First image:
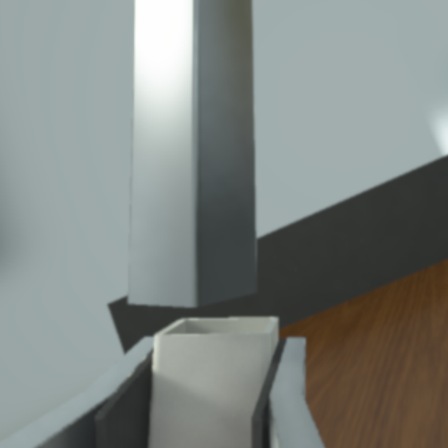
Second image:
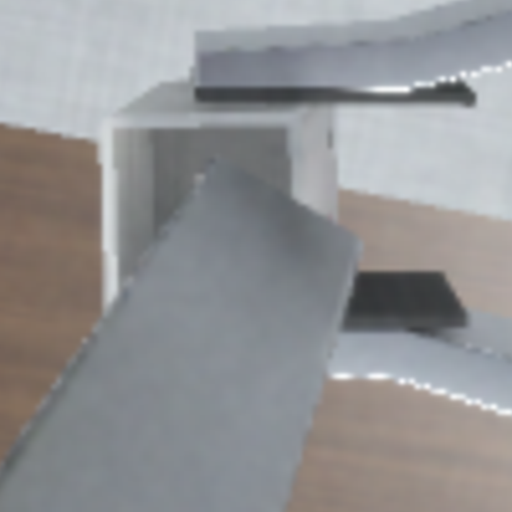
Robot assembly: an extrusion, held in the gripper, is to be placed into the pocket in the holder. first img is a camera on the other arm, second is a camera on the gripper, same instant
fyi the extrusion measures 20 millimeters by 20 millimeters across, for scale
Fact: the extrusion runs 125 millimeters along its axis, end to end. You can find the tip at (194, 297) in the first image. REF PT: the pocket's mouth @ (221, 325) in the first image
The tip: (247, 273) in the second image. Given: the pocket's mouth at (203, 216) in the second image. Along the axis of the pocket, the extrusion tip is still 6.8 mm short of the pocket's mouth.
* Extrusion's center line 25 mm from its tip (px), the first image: (194, 181)
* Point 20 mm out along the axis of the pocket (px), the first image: (225, 234)
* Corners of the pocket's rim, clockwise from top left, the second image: (112, 128), (289, 124), (295, 305), (118, 307)
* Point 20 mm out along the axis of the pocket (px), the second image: (166, 256)
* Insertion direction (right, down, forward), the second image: [0.08, 0.01, 1.00]
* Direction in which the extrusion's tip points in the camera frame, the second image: [0.03, -0.02, 1.00]
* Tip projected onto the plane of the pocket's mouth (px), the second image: (257, 259)
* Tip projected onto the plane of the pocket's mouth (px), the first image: (192, 330)
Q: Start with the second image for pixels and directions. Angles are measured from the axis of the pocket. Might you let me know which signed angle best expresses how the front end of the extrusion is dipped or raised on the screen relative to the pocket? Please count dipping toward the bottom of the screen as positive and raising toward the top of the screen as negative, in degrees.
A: -1.9°
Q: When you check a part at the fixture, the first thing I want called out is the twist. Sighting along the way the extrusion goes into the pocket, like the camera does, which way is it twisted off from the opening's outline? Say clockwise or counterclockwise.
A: clockwise
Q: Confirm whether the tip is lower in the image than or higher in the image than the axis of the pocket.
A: Lower
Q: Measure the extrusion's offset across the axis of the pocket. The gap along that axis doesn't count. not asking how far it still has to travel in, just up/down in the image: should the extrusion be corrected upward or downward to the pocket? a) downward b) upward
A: b
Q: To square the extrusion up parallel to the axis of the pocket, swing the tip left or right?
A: Right
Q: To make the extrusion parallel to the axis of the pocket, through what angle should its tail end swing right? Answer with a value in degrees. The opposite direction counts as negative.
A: -2.5
